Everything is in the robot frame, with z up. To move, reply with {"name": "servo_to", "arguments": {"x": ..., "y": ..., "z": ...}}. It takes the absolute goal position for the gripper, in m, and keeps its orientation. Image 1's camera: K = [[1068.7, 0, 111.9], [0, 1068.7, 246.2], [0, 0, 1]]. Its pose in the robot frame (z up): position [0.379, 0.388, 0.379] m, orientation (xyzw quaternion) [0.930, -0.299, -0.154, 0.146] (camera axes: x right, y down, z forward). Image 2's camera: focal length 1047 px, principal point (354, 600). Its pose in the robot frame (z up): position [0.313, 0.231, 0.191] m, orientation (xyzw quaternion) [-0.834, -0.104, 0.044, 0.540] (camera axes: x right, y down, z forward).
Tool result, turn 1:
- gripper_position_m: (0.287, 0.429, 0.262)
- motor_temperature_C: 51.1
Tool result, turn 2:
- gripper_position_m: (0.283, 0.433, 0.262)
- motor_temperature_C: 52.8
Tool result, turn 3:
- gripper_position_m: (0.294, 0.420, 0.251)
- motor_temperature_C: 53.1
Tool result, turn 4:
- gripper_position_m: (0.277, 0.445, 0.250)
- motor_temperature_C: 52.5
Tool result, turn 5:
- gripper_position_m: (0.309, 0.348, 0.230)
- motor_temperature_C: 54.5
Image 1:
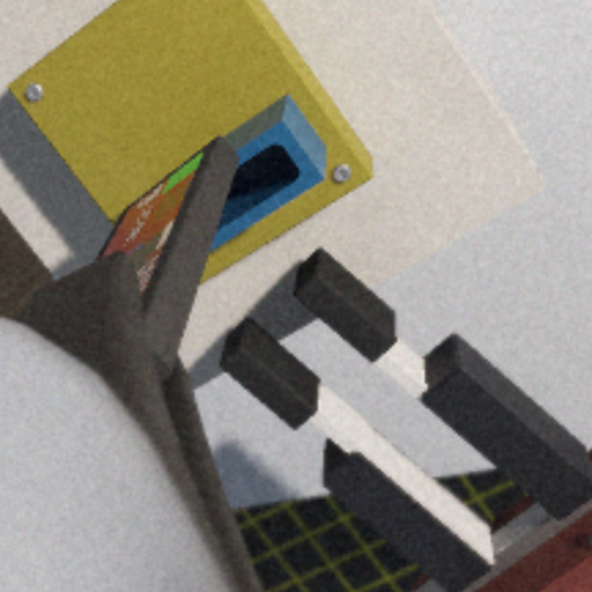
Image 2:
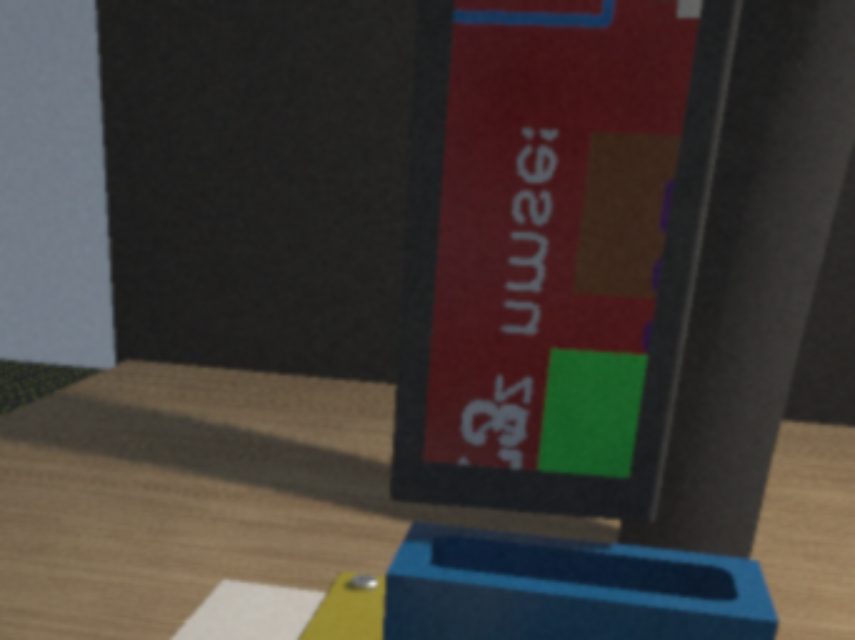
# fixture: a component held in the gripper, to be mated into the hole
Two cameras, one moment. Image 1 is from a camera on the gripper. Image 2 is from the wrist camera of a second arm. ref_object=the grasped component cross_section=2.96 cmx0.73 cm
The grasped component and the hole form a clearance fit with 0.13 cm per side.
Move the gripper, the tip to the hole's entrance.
{"name": "servo_to", "arguments": {"x": 0.316, "y": 0.339, "z": 0.227}}
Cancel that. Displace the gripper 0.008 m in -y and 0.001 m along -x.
{"name": "servo_to", "arguments": {"x": 0.308, "y": 0.340, "z": 0.230}}
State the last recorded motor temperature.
54.5 C
